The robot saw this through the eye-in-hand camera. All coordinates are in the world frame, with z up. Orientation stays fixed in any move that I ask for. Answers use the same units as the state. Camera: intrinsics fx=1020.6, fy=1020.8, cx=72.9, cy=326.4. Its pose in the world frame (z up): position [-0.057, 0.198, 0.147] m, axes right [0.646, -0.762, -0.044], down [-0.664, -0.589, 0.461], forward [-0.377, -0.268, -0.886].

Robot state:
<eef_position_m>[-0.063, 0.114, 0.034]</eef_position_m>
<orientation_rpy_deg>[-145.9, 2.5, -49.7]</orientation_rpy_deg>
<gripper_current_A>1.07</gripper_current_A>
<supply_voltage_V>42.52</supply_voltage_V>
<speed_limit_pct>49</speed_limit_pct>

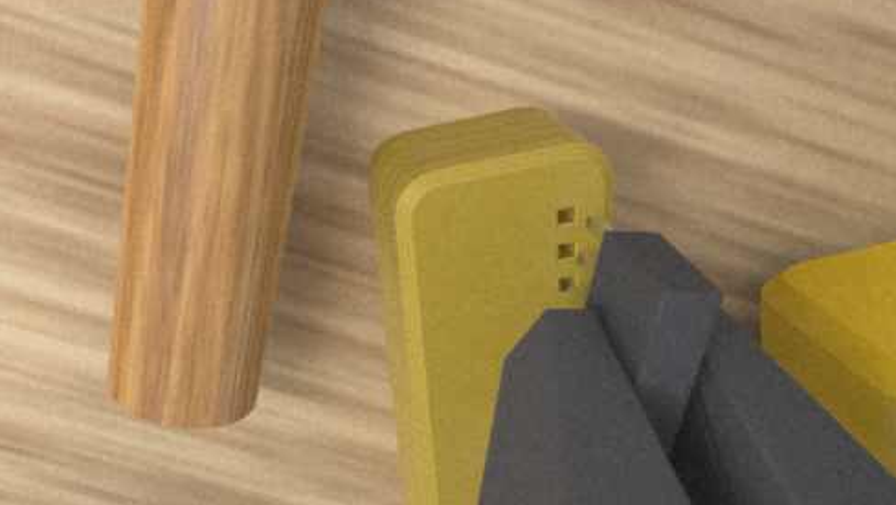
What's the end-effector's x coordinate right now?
-0.063 m
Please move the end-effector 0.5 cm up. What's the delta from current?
[0.000, 0.000, 0.005]
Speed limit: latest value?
49%
